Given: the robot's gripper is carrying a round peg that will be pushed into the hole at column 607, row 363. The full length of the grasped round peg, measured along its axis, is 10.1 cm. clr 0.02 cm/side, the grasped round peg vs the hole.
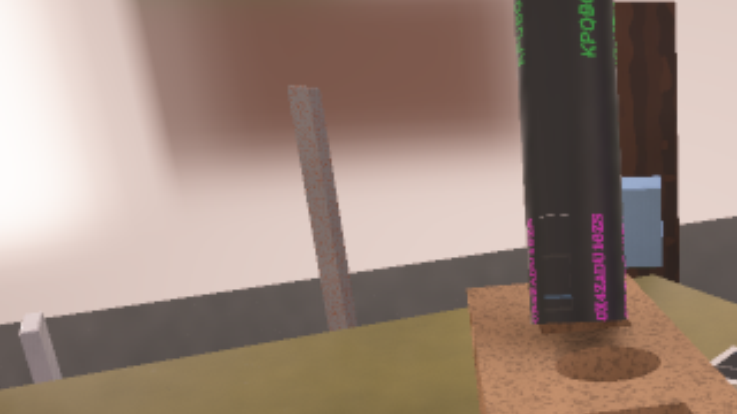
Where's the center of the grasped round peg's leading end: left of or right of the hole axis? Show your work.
Tip at [579, 321], hole at [607, 363]
Gap along the axis ≈ 3.6 mm
Pushed straight in, it lands at [580, 338]
Its miss has a component of 26.2 px left
Scale that way ≈ 4.9 px/mm
Offset = 26.2 / 4.9 = 5.3 mm
=> left
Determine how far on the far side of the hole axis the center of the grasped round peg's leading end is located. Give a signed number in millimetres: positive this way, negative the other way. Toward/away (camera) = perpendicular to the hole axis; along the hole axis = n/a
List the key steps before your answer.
Tip at [579, 321], hole at [607, 363]
Gap along the axis ≈ 3.6 mm
Pushed straight in, it lands at [580, 338]
Its miss has a component of 26.3 px away from the camera
Scale that way ≈ 1.55 px/mm
Offset = 26.3 / 1.55 = 17.0 mm
=> 17.0
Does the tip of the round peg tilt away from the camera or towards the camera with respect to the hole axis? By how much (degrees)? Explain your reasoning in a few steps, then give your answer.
If it were straight, the round peg would be seen about 74° from end-on
It's seen about 89° from end-on
Its tail end leans 89 - 74 = 15° away from the camera, so its tip points towards the camera
=> towards, 15°
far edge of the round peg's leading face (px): [579, 321]
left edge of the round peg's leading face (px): [531, 323]
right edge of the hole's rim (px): [660, 360]
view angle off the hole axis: 71°
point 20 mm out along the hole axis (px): [603, 262]
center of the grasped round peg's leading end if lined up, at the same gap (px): [607, 345]
